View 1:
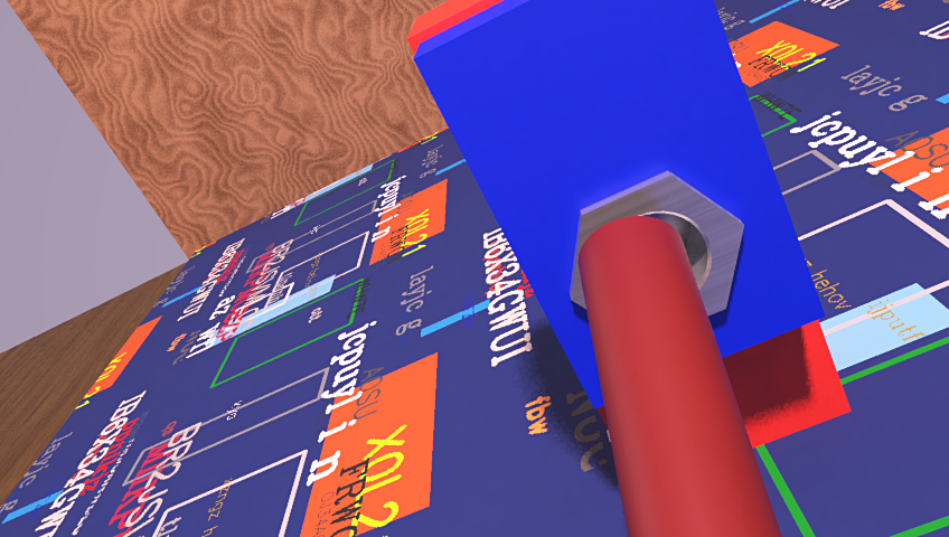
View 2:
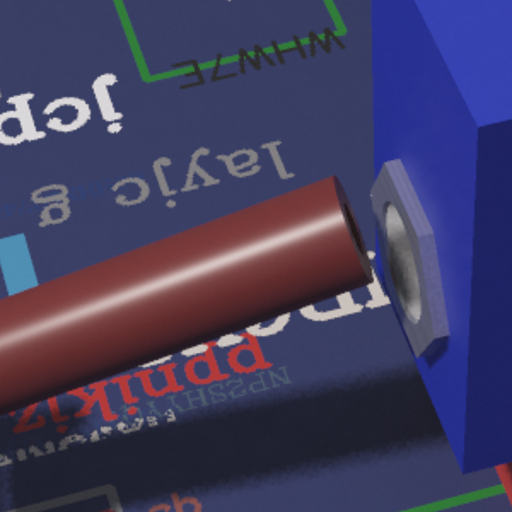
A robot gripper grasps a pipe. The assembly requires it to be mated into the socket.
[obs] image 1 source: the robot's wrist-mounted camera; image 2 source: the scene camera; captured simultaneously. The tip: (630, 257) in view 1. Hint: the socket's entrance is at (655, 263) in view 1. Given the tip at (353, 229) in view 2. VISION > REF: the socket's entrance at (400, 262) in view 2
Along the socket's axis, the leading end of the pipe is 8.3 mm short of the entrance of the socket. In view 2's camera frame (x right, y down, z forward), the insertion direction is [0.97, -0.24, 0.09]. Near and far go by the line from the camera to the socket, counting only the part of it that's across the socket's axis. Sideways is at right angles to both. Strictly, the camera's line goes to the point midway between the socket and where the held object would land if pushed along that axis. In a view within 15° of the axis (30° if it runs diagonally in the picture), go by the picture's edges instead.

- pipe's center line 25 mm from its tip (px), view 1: (652, 343)
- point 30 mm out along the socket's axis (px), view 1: (687, 327)
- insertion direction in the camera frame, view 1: [0.00, -0.42, 0.91]
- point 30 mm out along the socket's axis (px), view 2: (257, 298)
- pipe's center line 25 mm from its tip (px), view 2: (237, 271)
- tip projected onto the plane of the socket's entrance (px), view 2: (393, 219)
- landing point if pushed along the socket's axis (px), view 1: (624, 242)
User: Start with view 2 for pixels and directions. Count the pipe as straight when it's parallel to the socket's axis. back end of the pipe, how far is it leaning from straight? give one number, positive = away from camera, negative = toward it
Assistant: +17°
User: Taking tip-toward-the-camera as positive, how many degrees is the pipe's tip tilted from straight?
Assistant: 17 degrees
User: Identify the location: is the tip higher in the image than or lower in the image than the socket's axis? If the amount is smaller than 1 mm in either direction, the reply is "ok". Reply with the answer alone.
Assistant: higher
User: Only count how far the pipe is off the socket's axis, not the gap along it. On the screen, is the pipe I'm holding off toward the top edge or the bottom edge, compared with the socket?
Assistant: top
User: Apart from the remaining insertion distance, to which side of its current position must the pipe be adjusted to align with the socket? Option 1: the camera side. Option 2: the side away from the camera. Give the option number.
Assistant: 2
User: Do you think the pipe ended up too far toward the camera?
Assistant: Yes
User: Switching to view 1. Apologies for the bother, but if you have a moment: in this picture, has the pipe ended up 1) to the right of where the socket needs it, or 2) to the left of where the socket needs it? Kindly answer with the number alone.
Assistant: 2
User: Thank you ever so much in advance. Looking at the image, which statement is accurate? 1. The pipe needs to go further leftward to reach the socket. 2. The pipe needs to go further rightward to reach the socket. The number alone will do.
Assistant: 2
